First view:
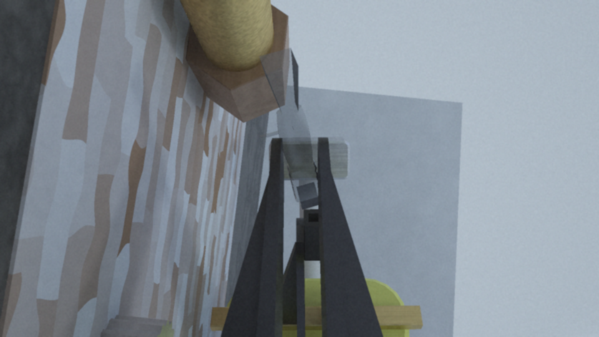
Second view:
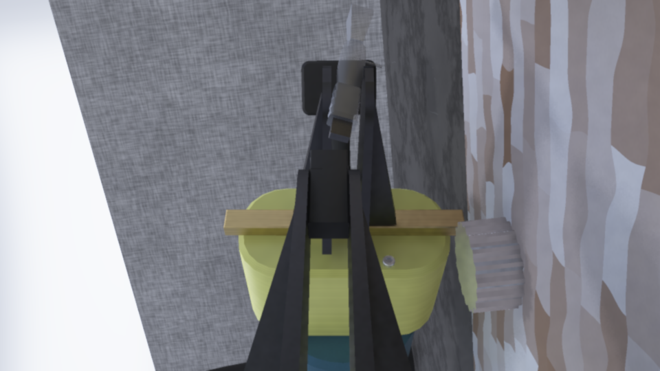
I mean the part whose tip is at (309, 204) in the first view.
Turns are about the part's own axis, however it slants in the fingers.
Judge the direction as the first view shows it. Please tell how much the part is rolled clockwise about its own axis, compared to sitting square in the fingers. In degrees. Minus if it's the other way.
-14

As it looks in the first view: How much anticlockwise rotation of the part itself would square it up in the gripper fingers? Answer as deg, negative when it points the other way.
-14

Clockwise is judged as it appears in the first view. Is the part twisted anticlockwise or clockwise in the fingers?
Anticlockwise

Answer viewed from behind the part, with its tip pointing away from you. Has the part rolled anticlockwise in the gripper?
Yes

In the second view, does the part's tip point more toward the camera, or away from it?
Toward

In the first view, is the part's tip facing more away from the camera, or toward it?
Away
